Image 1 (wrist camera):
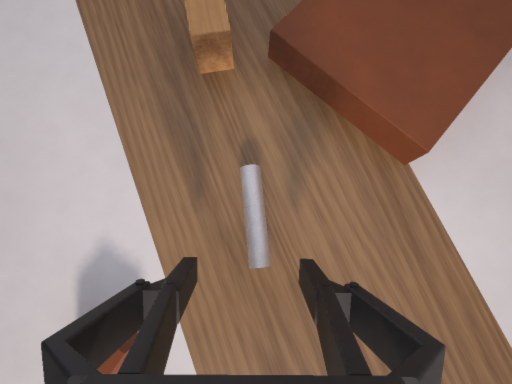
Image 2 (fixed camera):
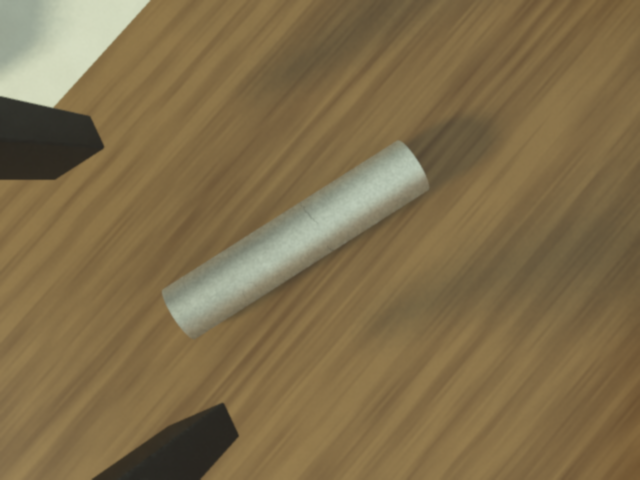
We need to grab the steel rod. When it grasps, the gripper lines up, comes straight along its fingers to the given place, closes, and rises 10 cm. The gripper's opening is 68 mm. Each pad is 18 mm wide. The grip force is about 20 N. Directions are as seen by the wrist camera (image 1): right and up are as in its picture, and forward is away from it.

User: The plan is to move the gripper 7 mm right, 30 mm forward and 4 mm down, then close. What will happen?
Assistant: It's held firmly, and lifts cleanly.

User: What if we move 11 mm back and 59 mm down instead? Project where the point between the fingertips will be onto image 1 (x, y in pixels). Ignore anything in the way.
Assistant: [247, 371]

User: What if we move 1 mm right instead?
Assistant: [249, 270]
